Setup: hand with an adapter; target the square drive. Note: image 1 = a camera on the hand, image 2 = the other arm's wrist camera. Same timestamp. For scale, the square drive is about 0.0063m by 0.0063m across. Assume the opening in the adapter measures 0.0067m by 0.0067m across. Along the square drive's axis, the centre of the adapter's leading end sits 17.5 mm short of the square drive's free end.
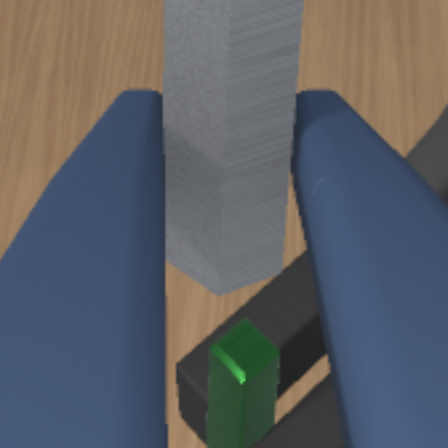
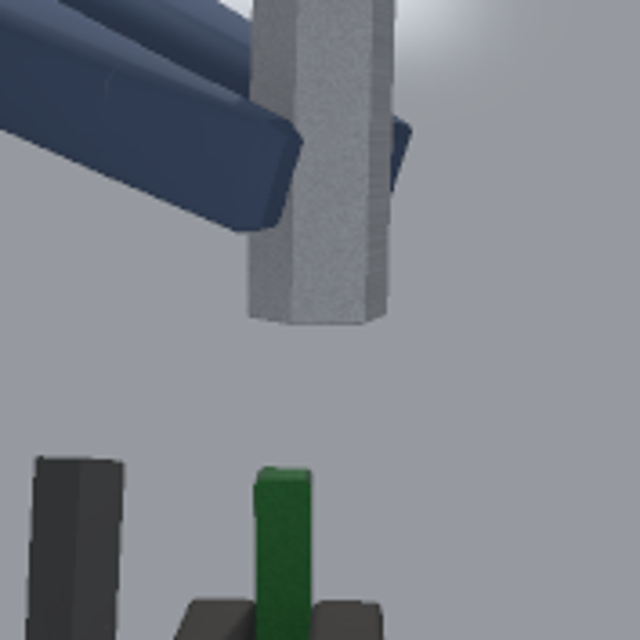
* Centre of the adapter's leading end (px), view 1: (225, 238)
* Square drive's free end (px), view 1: (245, 346)
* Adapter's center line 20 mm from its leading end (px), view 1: (230, 119)
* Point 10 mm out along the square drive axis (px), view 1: (248, 295)
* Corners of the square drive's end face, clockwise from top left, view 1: (214, 343), (245, 317), (276, 348), (244, 375)
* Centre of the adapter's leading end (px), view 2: (317, 316)
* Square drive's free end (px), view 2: (284, 473)
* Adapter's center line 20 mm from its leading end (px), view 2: (321, 132)
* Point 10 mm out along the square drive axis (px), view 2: (284, 384)
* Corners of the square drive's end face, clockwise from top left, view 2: (262, 466), (308, 467), (306, 479), (258, 478)
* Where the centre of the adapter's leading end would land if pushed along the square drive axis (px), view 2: (316, 472)
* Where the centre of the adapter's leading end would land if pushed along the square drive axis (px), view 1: (221, 328)
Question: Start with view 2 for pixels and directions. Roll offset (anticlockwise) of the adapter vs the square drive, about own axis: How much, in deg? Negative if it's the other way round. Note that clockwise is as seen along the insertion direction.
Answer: -18.7
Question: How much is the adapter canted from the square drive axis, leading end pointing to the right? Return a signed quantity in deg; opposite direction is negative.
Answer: 0.0
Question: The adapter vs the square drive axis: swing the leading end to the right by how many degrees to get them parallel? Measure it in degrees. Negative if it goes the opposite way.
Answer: 0.0
